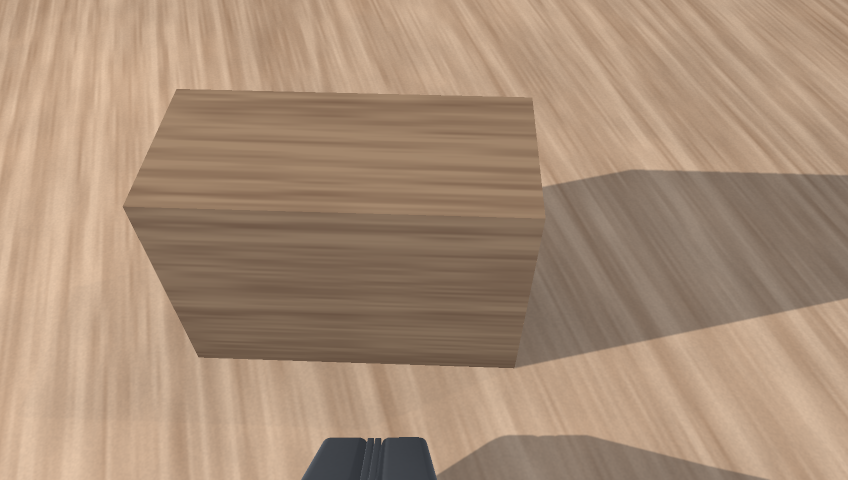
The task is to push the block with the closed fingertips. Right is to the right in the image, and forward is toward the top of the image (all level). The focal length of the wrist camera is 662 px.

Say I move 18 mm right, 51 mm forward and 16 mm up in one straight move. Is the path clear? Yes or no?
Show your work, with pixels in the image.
Path of the gripper's tip: (375, 468) to (457, 238)
Height above the table: 13 mm to 29 mm
After 31 mm, a finger hits the block at (463, 304).
Answer: No
